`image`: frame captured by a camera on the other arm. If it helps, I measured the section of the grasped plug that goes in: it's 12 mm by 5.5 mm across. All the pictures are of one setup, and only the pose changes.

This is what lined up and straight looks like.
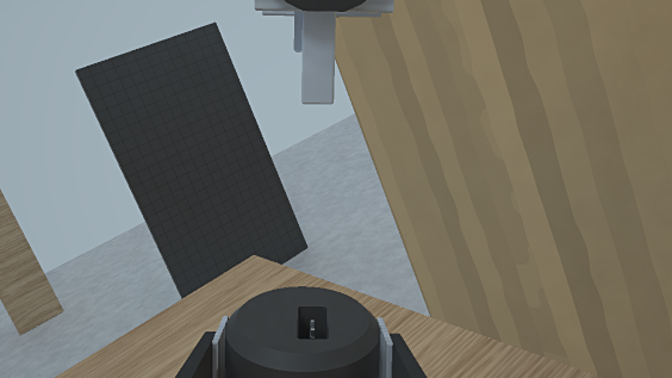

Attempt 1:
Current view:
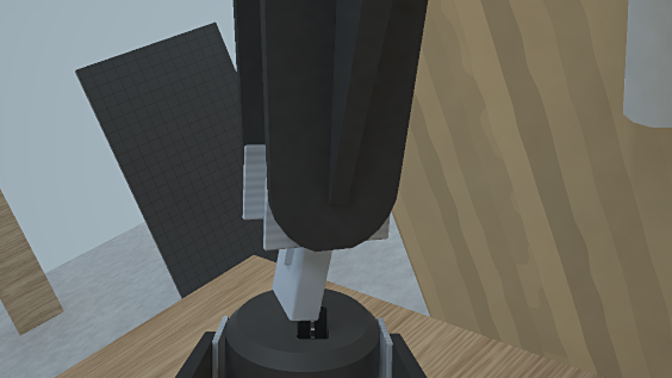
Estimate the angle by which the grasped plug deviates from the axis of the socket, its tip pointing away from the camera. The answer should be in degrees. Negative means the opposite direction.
+1
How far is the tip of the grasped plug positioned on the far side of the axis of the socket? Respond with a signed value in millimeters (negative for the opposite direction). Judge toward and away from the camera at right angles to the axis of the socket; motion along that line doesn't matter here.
-3.1
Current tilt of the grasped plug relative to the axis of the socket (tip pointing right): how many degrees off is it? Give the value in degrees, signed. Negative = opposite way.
-10
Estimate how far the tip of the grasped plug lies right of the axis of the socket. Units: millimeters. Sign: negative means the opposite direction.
-3.6

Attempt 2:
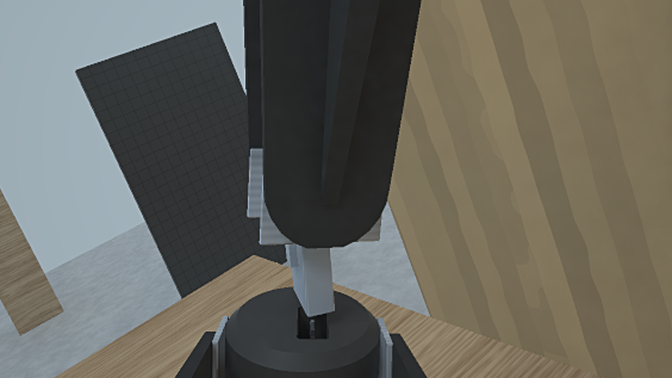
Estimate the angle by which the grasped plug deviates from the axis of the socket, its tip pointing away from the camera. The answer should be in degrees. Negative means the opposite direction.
+3
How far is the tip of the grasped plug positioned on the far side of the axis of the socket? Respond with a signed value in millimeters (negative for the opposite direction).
+3.5
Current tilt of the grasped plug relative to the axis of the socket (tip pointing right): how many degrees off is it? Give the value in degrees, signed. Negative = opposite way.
+6
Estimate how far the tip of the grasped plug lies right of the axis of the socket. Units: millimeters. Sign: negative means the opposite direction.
+0.1

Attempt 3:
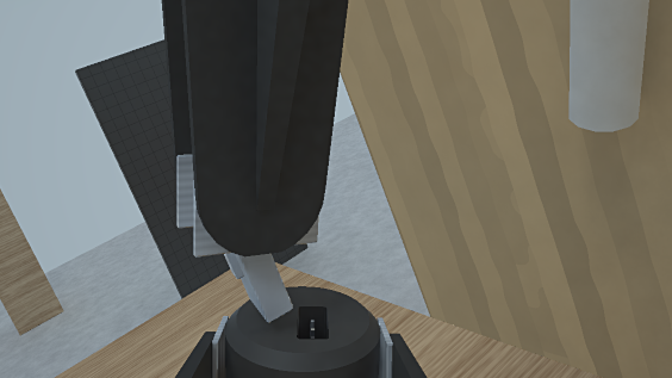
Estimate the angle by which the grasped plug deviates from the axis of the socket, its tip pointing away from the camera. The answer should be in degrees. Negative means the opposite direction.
+6
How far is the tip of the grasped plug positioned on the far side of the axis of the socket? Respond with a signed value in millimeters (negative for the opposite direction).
+0.9
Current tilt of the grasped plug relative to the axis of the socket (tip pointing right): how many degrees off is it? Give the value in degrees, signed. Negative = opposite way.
+20
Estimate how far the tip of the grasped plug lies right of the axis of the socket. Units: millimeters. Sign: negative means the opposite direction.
-8.1

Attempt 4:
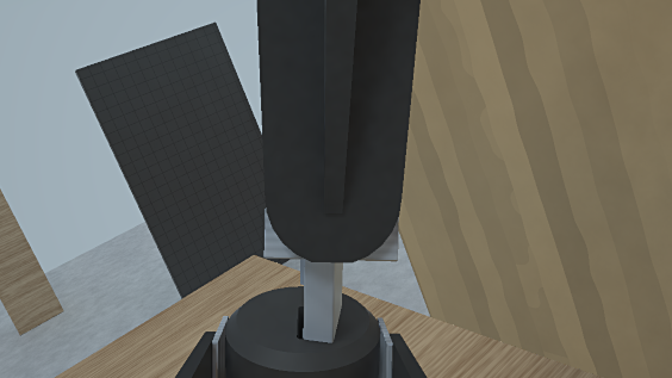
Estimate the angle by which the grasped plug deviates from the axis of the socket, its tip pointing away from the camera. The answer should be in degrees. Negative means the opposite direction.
+7
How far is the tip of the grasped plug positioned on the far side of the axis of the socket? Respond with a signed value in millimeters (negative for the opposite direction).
-1.6
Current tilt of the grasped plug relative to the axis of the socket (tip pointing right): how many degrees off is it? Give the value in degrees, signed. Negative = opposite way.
0
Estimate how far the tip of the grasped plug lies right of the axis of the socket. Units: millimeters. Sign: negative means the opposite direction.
+2.0
